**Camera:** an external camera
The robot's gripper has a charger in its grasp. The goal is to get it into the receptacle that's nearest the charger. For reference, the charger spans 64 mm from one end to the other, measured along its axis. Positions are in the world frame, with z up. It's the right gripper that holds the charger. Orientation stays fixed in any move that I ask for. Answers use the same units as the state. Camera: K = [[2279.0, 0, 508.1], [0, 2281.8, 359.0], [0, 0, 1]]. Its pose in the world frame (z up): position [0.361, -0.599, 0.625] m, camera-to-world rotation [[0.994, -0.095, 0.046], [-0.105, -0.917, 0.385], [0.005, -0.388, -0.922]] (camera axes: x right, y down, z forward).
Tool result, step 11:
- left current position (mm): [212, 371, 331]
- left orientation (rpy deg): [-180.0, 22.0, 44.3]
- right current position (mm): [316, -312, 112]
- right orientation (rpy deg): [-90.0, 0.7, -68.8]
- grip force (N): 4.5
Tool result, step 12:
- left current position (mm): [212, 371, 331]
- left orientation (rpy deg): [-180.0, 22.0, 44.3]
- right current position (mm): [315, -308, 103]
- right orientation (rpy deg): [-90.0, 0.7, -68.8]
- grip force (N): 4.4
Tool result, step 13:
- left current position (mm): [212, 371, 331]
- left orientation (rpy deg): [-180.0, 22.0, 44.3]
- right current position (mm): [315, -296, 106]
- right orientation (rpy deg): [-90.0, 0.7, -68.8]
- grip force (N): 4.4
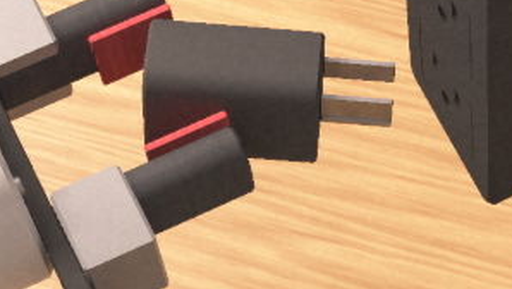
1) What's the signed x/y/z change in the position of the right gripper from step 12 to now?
[0, 12, 3]
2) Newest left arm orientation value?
[-180.0, 22.0, 44.3]
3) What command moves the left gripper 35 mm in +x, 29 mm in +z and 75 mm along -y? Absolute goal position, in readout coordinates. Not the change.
[247, 296, 360]
